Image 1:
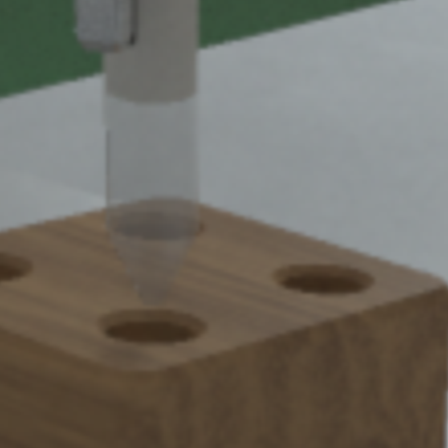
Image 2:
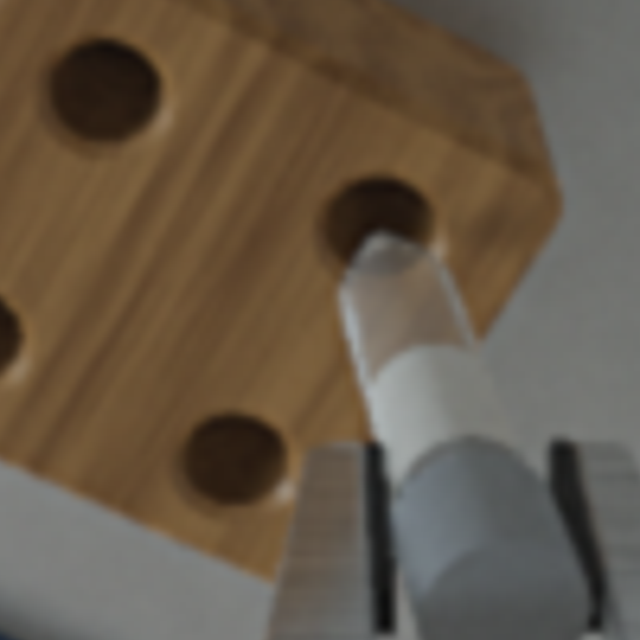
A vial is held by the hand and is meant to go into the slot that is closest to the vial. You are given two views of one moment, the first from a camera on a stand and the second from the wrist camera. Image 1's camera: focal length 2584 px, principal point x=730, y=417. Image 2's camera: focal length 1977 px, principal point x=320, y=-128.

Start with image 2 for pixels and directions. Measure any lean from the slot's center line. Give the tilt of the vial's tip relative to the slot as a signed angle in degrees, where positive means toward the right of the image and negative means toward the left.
-7°
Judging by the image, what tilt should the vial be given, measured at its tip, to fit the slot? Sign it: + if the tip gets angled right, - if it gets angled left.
7°
